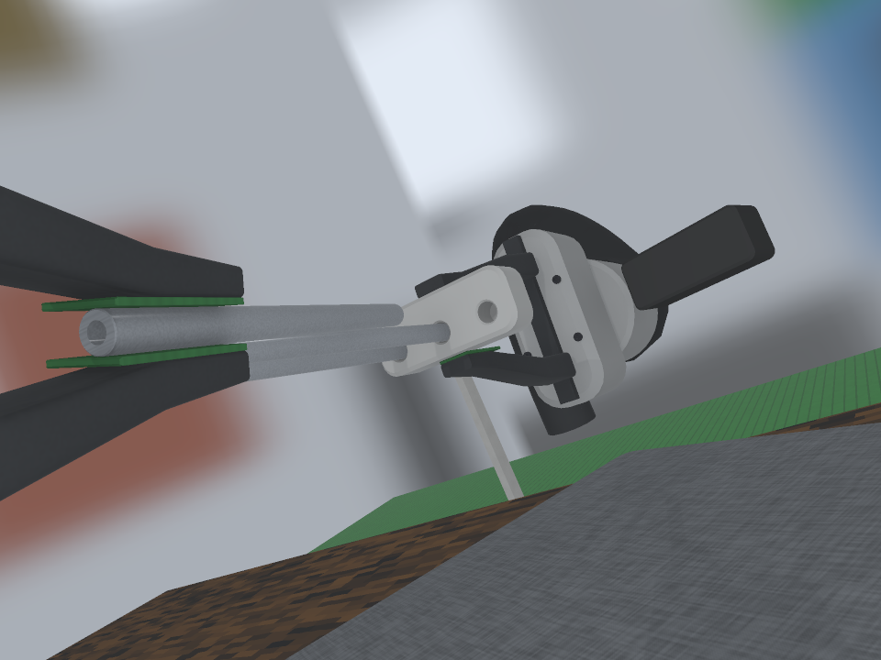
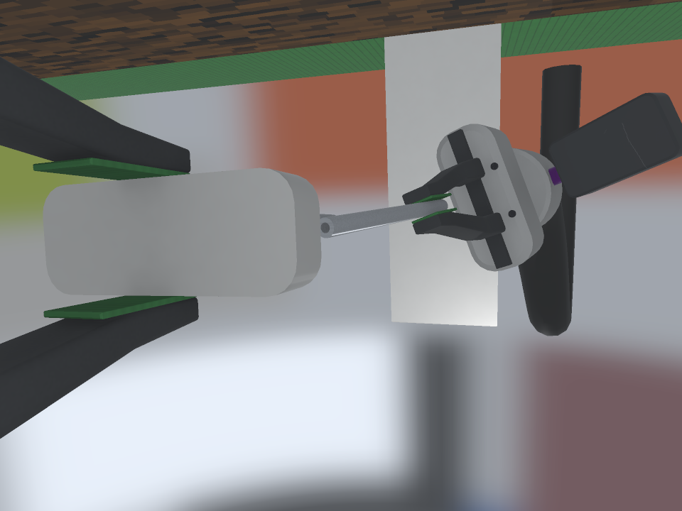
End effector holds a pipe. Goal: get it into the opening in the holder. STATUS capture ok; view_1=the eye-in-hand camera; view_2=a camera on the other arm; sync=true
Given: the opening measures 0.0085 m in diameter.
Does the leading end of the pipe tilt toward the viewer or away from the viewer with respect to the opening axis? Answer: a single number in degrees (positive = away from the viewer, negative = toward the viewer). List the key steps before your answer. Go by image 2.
Leading end at [325, 227]
50 mm back along its center line: [388, 215]
If it were straight, that would be at [364, 226]
The difference has a component of 25.2 px toward the viewer
At about 2.18 px/mm, that's 25.2 / 2.18 = 11.6 mm
Its back end leans asin(11.6 / 50) = 13° that way, so its leading end points away from the viewer
Answer: 13

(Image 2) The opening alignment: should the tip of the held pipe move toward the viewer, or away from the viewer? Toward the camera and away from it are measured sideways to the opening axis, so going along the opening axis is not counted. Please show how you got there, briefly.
Image 2: leading end at [325, 227], opening at [277, 217]
Image 1: leading end at [393, 314], opening at [486, 312]
Let g be the gap along the axis, d the offset away from image 2's camera, and s the offset downward in image 2
s ≈ 3.0 mm
In image 2 it looks 16.9 mm out along the axis: 0.45 g - 0.9 d + 0.03 s = 16.9
In image 1 it looks 30.4 mm out along the axis: 0.48 g + 0.82 d + 0.32 s = 30.4
Solving: g = 50.3 mm, d = 6.5 mm
Answer: toward
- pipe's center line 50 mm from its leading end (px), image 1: [316, 319]
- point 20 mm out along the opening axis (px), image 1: [459, 313]
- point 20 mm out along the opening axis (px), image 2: [308, 218]
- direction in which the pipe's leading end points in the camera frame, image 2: [-0.53, 0.15, -0.83]
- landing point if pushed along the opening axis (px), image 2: [254, 229]
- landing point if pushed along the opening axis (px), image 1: [470, 311]
